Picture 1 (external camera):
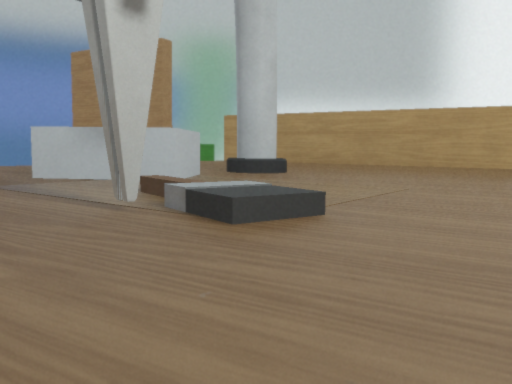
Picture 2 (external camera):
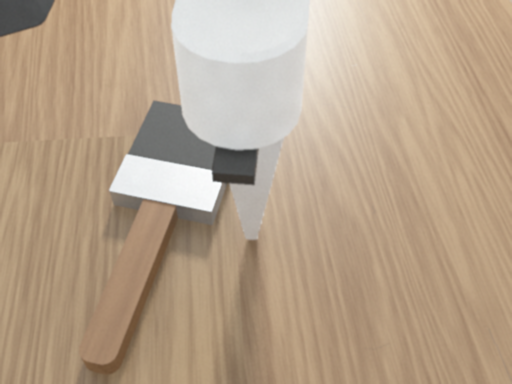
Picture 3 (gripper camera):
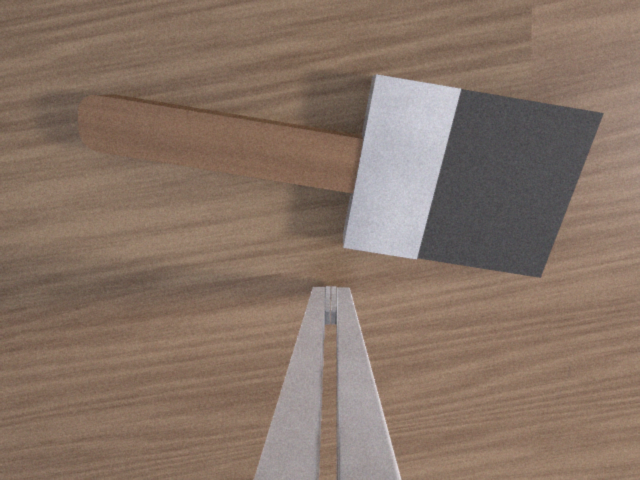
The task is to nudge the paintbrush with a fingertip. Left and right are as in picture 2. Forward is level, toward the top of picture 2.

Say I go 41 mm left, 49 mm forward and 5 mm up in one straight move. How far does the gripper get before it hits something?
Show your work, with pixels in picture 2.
Path of the gripper's tip: (252, 229) to (180, 152)
Height above the table: 5 mm to 10 mm
After 22 mm, a finger hits the paintbrush at (220, 183).
Answer: About 22 mm
